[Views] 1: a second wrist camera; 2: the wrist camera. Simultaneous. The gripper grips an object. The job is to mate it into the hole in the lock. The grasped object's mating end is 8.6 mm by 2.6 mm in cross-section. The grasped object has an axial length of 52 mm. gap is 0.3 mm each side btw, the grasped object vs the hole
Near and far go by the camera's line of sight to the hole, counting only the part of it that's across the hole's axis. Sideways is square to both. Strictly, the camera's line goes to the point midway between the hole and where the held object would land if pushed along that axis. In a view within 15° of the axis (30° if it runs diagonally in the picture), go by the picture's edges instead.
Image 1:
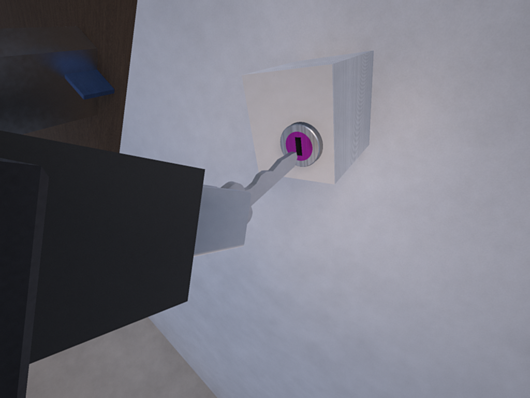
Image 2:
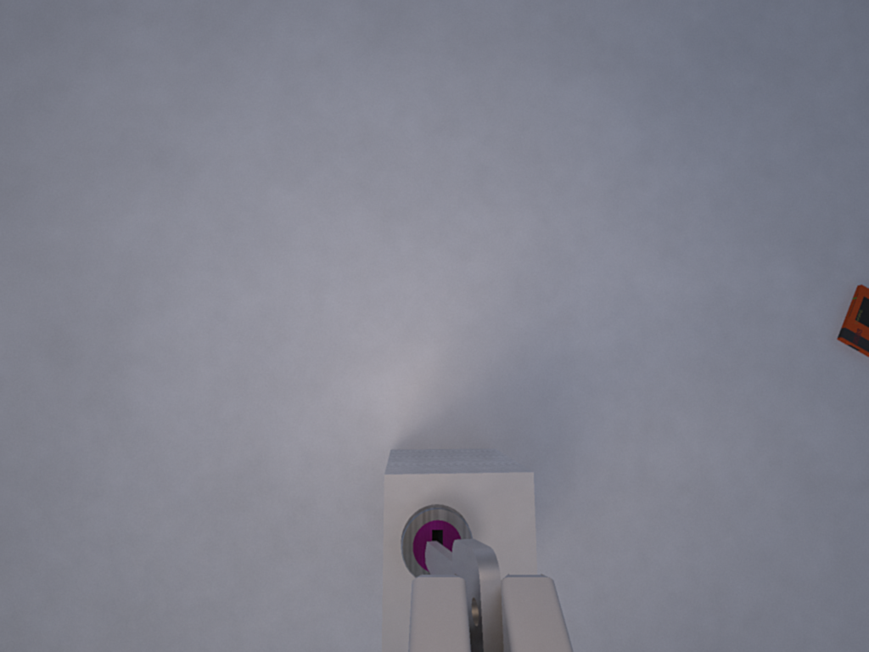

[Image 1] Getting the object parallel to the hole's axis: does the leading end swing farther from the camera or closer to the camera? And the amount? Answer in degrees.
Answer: 12 degrees farther

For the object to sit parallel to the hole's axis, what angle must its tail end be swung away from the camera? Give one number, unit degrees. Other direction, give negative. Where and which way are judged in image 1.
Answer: -12

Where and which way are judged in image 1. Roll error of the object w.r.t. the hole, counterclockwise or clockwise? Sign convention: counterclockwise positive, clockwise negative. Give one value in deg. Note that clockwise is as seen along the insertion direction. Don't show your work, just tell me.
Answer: 0

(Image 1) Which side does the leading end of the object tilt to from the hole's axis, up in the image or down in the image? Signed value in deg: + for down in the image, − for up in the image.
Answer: -3

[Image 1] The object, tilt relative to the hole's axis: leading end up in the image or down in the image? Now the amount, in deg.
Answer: 3 degrees up

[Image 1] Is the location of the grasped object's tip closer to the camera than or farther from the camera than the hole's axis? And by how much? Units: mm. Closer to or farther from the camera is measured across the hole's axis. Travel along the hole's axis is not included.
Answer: 2 mm closer
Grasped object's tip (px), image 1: (294, 154)
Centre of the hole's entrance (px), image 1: (298, 146)
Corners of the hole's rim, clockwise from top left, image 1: (294, 137), (300, 137), (302, 155), (296, 155)
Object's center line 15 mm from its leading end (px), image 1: (273, 172)
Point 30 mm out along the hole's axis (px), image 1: (262, 172)
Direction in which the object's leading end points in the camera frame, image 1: [0.64, -0.59, 0.50]
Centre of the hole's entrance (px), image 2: (437, 546)
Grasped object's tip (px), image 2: (430, 557)
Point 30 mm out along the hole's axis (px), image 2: (447, 594)
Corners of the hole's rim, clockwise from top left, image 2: (432, 529), (442, 529), (443, 562), (432, 563)
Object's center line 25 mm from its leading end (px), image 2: (452, 578)
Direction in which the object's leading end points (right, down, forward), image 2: [-0.20, 0.32, 0.93]
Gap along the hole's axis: 9 mm
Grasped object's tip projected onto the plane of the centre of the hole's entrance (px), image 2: (428, 545)
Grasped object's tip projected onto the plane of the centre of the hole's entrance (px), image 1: (303, 147)
